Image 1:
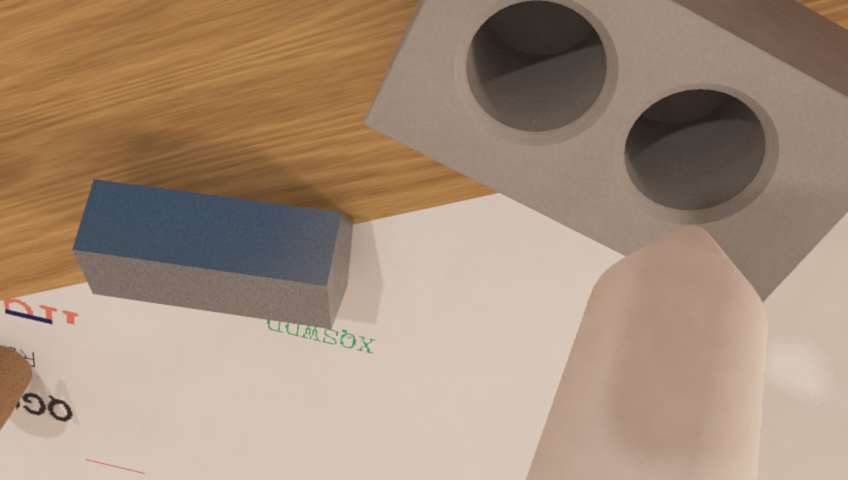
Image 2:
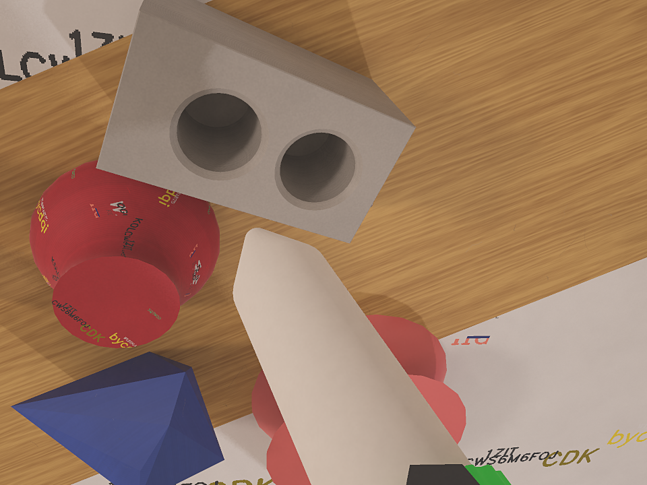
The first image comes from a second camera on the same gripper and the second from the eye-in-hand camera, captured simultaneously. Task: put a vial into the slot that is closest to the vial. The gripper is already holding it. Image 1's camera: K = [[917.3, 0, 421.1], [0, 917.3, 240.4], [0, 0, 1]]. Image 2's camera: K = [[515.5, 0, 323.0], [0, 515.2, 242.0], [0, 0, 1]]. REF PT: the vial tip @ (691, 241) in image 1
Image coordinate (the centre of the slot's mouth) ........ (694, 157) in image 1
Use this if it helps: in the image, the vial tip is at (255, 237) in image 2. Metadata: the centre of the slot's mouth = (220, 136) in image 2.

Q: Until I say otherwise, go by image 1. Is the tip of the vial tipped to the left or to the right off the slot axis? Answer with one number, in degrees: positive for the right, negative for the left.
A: +11
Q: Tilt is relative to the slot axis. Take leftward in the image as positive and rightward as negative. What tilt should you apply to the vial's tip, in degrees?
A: 11°
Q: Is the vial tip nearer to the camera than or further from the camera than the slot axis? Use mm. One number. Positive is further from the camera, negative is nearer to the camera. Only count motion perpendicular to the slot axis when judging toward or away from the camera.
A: -10.3
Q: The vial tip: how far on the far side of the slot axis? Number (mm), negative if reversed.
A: -10.3
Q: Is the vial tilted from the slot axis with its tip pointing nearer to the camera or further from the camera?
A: further
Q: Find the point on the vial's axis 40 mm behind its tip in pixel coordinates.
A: (650, 436)
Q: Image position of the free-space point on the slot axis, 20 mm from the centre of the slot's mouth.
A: (706, 214)
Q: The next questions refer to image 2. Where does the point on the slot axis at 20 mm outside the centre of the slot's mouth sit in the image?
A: (223, 165)
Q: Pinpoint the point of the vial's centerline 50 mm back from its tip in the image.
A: (341, 389)
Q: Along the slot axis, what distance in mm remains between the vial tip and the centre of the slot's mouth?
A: 42.5 mm
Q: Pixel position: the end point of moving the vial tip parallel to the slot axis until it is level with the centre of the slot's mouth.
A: (242, 162)
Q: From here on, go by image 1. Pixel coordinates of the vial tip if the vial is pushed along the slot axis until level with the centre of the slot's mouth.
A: (669, 110)
